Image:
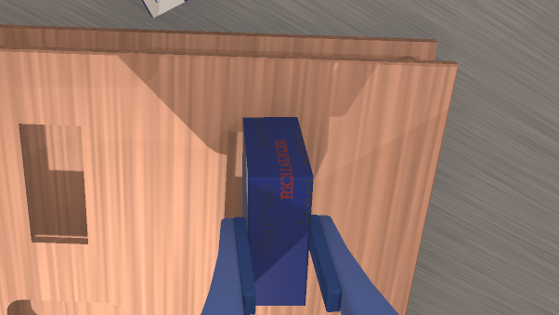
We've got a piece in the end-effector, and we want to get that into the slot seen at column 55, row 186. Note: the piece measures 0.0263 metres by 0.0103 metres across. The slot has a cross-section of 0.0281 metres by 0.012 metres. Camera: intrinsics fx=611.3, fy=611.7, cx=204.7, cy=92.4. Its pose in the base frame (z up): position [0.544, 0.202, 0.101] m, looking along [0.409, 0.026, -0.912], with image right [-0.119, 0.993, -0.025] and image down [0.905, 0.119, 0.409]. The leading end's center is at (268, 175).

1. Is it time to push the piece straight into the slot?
Not yet. Turn the piece 3 deg clockwise, as seen from its tail end. Shift the piece 42 mm left and 11 mm farther from the camera. Then guide it straight in.
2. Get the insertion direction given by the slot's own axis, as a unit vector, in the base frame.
[0.00, 0.00, -1.00]
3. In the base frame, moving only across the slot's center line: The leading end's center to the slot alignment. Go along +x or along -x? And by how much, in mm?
+x, 8 mm
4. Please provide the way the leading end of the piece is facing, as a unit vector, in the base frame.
[0.00, -0.01, -1.00]
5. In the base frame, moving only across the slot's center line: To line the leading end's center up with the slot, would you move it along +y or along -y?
-y
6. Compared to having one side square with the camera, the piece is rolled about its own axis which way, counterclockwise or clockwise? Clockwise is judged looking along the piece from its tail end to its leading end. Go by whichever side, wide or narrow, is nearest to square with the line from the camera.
clockwise
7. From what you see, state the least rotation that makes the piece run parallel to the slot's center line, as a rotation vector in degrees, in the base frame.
[1, 0, 0]
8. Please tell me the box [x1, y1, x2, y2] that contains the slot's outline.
[18, 123, 88, 244]
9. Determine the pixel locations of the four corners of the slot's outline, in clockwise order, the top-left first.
(18, 123), (80, 125), (88, 244), (31, 242)
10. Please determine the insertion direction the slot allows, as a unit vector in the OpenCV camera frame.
[0.03, -0.41, 0.91]
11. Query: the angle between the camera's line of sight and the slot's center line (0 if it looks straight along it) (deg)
36 deg
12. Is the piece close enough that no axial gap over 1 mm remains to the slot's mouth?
yes
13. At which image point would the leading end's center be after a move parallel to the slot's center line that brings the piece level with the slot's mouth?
(268, 175)
